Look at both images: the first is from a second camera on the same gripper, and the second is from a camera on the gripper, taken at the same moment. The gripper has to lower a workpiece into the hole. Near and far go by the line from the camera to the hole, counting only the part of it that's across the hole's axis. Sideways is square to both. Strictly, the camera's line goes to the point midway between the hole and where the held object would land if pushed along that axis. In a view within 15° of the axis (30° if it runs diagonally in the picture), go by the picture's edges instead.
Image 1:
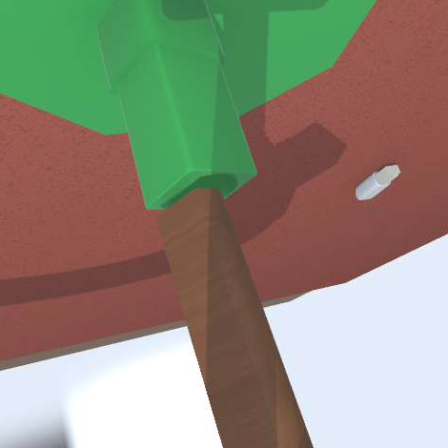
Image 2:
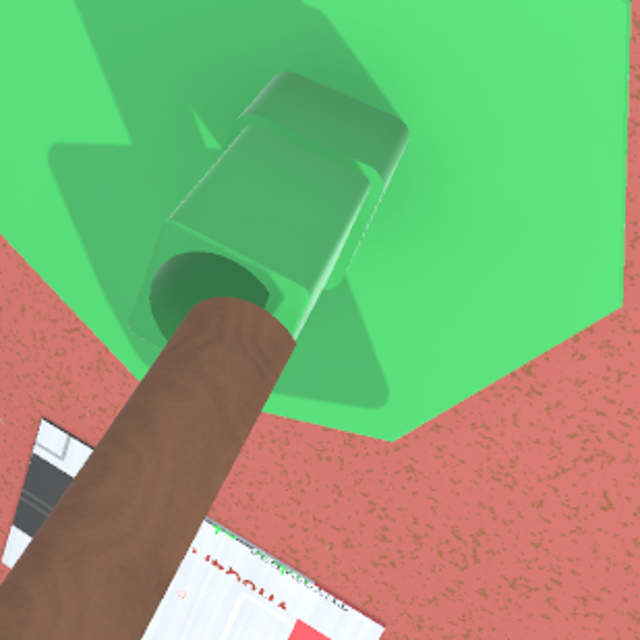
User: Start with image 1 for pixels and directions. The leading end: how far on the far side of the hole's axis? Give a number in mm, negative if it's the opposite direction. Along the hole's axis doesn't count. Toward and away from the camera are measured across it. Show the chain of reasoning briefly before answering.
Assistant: Image 1: leading end at [188, 205], hole at [202, 191]
Image 2: leading end at [240, 350], hole at [213, 313]
Let g be the gap along the axis, d the offset away from image 1's camera, and s the offset to the right in image 1
s ≈ -4.3 mm
In image 1 it looks 2.3 mm out along the axis: 0.93 g + 0.36 d + 0.01 s = 2.3
In image 2 it looks 2.0 mm out along the axis: 0.61 g - 0.53 d + 0.59 s = 2.0
Solving: g = 4.0 mm, d = -3.9 mm
Answer: -3.9
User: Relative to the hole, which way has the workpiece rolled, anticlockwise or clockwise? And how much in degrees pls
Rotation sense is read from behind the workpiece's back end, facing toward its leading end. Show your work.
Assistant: Across its leading end, its midline runs from [166, 221] to [212, 188]
Matched to the hole, that would run from [171, 221] to [207, 187]
So it's rolled about 12° clockwise
Answer: clockwise, 12 degrees
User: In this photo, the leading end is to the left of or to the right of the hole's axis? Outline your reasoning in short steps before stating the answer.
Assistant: Leading end at [188, 205], hole at [202, 191]
Gap along the axis ≈ 4.1 mm
Pushed straight in, it lands at [184, 190]
Its miss has a component of 17.1 px to the left
Scale that way ≈ 3.95 px/mm
Offset = 17.1 / 3.95 = 4.3 mm
Answer: left
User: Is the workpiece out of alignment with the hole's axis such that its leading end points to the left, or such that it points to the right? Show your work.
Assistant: Leading end at [188, 205]
50 mm back along its center line: [256, 412]
If it were straight, that would be at [247, 416]
The difference has a component of 10.4 px to the right
At about 4.84 px/mm, that's 10.4 / 4.84 = 2.1 mm
Its back end leans asin(2.1 / 50) = 2° that way, so its leading end points to the left
Answer: left
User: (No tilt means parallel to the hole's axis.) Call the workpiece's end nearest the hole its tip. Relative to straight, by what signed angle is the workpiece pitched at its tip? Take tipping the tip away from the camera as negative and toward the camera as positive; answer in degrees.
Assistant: -3°
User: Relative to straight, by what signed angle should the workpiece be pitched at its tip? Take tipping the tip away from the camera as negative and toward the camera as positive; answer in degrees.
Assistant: +3°
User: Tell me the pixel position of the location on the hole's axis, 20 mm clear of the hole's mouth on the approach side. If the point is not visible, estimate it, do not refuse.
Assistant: [223, 263]
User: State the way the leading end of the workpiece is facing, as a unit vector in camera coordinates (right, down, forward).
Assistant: [-0.37, -0.84, 0.39]
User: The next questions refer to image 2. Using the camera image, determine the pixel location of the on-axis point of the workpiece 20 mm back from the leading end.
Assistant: [186, 442]
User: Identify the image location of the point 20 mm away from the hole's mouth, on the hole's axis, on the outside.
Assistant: [161, 391]
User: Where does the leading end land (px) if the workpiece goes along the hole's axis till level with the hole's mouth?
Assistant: [249, 335]
